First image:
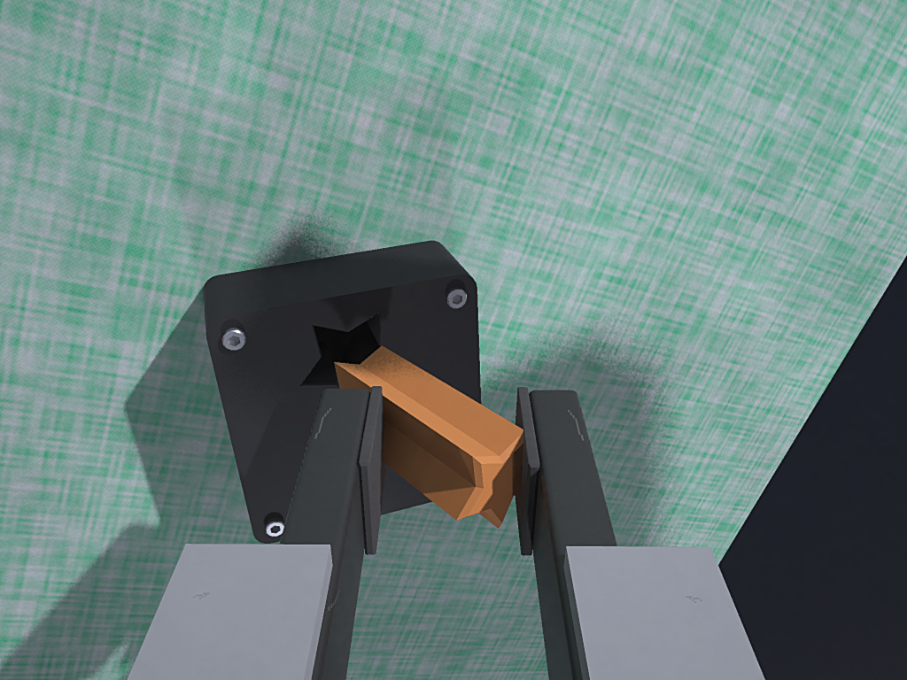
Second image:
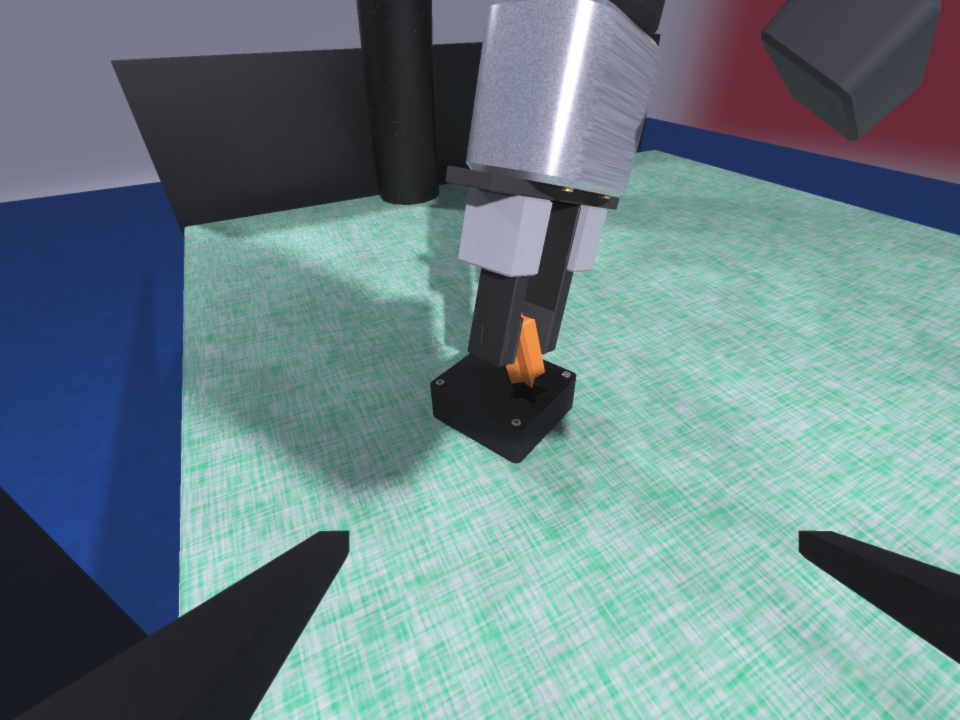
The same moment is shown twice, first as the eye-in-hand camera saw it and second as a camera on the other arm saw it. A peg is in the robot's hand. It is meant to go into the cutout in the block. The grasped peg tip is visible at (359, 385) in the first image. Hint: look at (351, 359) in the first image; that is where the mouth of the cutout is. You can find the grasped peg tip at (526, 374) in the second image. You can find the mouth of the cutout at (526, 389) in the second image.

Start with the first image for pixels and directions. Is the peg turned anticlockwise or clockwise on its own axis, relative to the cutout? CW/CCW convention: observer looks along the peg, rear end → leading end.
Clockwise

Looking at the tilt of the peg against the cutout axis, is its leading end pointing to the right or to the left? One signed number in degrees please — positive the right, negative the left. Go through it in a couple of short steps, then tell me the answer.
Leading end at (359, 385)
30 mm back along its center line: (443, 444)
If it were straight, that would be at (392, 465)
The difference has a component of 55.5 px to the right
At about 5.34 px/mm, that's 55.5 / 5.34 = 10.4 mm
Its rear end leans asin(10.4 / 30) = 20° that way, so its leading end points to the left
Answer: -20

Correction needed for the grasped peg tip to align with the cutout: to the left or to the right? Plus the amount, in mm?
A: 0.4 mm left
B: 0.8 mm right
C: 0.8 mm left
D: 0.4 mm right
B

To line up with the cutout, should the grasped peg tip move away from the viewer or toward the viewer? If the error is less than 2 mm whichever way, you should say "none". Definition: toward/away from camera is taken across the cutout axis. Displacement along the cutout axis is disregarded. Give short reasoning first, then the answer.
The first image: leading end at (359, 385), cutout at (351, 359)
The second image: leading end at (526, 374), cutout at (526, 389)
Let g be the gap along the axis, d the offset away from the first image's camera, and s the offset to the right in the first image
s ≈ -0.8 mm
In the first image it looks 6.0 mm out along the axis: 0.51 g + 0.86 d = 6.0
In the second image it looks 8.6 mm out along the axis: 0.76 g + 0.21 d - 0.61 s = 8.6
Solving: g = 10.5 mm, d = 0.8 mm
Answer: none
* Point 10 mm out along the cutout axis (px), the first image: (361, 380)
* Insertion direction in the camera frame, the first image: [-0.31, -0.44, 0.84]
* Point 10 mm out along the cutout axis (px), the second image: (527, 376)
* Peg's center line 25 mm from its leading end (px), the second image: (519, 347)
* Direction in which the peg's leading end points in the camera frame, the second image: [0.22, 0.57, 0.79]
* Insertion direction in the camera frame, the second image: [0.02, 0.80, 0.60]
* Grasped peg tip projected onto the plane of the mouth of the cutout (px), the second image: (525, 388)
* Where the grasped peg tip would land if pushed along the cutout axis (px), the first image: (350, 363)
